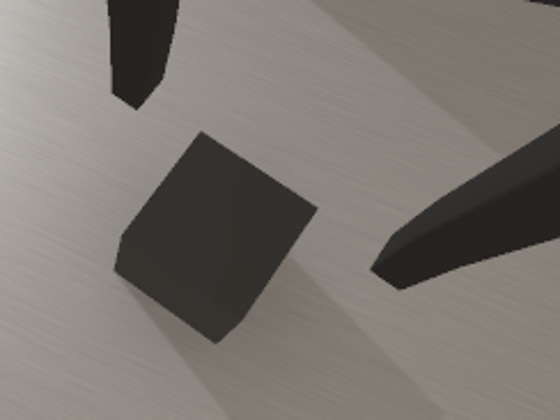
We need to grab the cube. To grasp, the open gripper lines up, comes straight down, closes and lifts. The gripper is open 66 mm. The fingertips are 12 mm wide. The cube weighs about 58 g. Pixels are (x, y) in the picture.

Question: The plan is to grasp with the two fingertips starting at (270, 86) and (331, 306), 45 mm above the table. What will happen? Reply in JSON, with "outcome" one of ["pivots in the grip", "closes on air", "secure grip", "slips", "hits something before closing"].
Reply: {"outcome": "closes on air"}
